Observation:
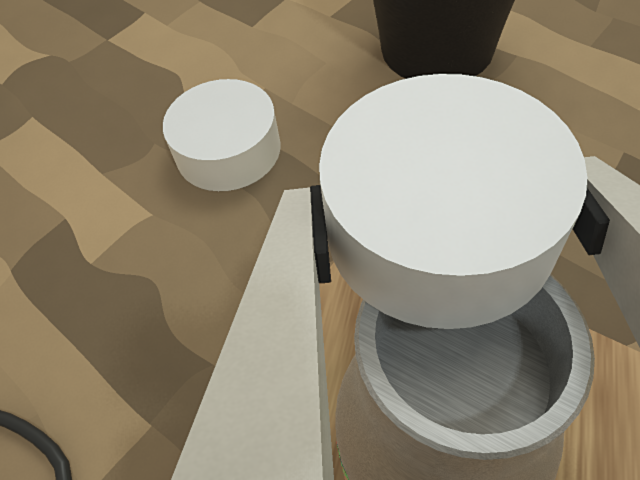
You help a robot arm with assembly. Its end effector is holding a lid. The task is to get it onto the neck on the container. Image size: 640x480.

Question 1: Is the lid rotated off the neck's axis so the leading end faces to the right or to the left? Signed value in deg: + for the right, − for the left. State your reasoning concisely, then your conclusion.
Leading end at (439, 226)
20 mm back along its center line: (448, 165)
If it were straight, that would be at (448, 165)
The difference has a component of 0.0 px to the right
At about 5.41 px/mm, that's 0.0 / 5.41 = 0.0 mm
Its top leans asin(0.0 / 20) = 0° that way
So: 0

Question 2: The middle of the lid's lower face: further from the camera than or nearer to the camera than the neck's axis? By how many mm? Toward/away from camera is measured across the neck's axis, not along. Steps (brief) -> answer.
Leading end at (439, 226), neck at (471, 336)
Gap along the axis ≈ 0.2 mm
Pushed straight on, it lands at (439, 226)
Its miss has a component of 100.1 px further from the camera
Scale that way ≈ 4.21 px/mm
Offset = 100.1 / 4.21 = 23.8 mm
So: Further, 23.8 mm

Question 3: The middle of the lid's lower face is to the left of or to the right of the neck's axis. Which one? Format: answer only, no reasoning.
Left
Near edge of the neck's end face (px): (450, 447)
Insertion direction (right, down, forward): [0.08, 0.55, 0.83]
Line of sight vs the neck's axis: 26°
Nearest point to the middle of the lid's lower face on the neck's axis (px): (471, 336)
